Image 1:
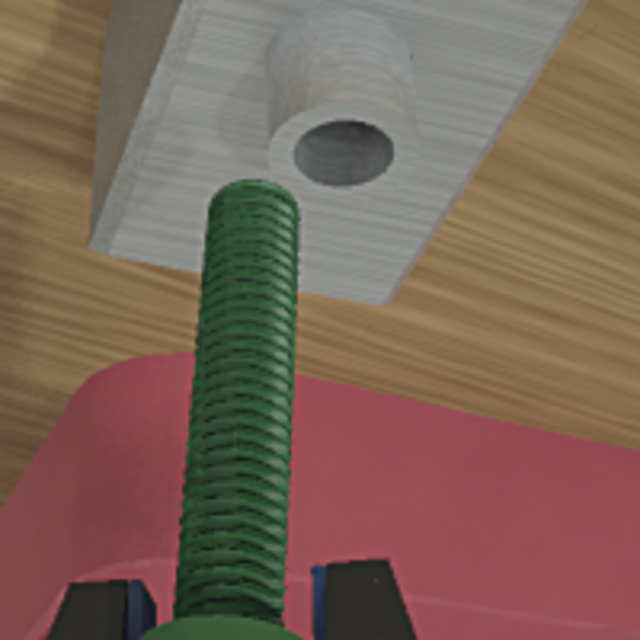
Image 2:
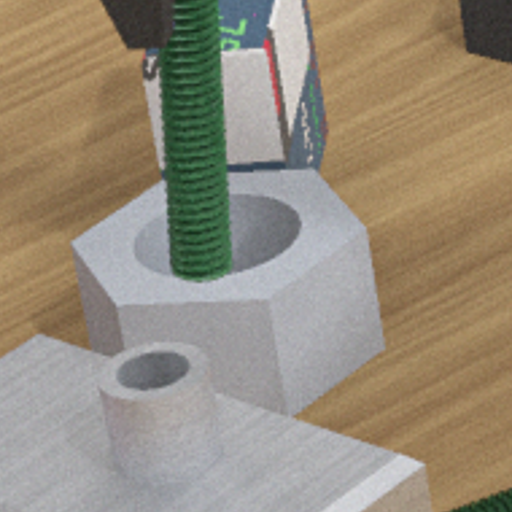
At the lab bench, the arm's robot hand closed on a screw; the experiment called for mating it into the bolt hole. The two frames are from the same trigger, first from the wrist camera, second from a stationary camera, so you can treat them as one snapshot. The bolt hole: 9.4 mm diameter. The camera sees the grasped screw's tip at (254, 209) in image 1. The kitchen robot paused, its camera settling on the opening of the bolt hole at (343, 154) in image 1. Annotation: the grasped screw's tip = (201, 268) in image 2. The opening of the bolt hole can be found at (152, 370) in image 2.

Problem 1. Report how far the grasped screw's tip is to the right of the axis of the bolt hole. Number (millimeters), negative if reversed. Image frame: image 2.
8.2

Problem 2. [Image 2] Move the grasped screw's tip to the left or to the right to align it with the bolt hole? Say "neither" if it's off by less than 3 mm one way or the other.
left

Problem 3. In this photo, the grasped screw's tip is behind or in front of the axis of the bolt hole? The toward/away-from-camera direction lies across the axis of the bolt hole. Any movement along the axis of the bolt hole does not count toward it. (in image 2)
behind

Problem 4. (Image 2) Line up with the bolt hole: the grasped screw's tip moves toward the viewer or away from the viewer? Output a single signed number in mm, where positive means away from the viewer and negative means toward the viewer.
-4.8
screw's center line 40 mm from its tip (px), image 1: (227, 627)
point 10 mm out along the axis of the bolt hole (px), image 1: (348, 240)
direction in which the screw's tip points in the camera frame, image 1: [0.05, -0.73, 0.68]
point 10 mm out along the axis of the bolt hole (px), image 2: (139, 300)
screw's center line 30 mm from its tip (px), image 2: (189, 48)
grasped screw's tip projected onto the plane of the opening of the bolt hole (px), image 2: (214, 339)
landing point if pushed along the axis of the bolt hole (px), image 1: (253, 120)

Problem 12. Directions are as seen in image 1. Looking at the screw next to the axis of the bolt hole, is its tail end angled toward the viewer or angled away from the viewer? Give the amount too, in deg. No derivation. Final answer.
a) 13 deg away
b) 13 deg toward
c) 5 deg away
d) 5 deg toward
d

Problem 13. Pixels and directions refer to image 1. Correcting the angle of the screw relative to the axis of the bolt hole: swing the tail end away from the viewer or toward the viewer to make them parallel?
away
